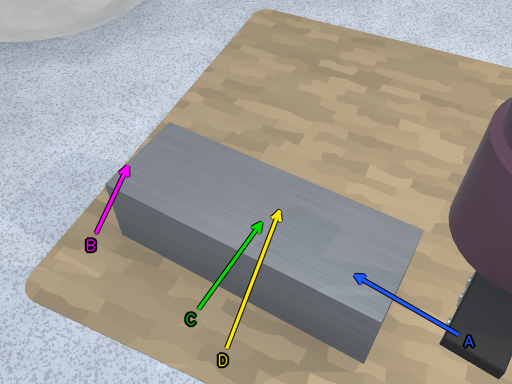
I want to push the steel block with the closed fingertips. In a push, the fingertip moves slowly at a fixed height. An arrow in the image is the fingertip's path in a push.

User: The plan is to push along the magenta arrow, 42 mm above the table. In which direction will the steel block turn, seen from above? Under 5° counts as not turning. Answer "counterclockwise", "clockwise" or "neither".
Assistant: clockwise

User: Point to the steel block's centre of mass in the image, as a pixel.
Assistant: [258, 232]
